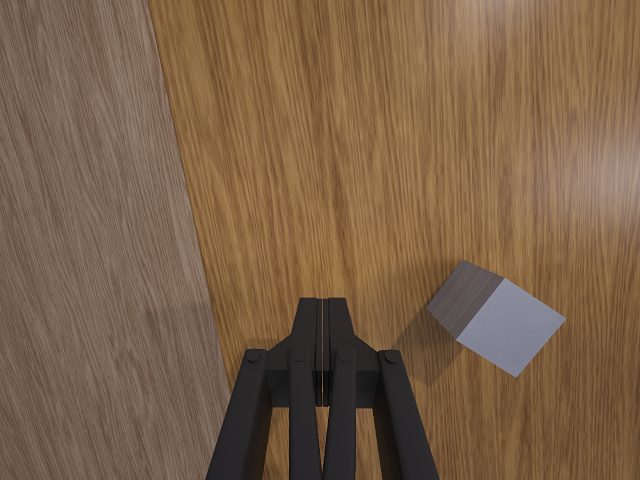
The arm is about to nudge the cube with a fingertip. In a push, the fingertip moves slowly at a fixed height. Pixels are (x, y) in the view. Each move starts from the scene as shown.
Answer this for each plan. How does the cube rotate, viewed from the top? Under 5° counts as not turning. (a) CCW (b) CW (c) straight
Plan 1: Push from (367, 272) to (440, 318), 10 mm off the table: a
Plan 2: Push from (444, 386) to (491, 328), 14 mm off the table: a
